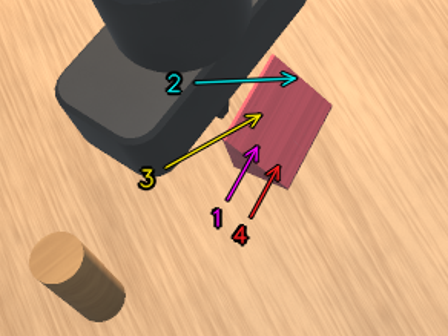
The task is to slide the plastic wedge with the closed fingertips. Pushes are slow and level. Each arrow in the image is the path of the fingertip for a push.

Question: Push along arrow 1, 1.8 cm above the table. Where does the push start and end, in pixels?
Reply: From (227, 199) to (256, 147)

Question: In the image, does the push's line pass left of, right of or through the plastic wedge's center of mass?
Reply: Through it

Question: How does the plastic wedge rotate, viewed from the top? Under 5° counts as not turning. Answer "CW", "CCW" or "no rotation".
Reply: no rotation
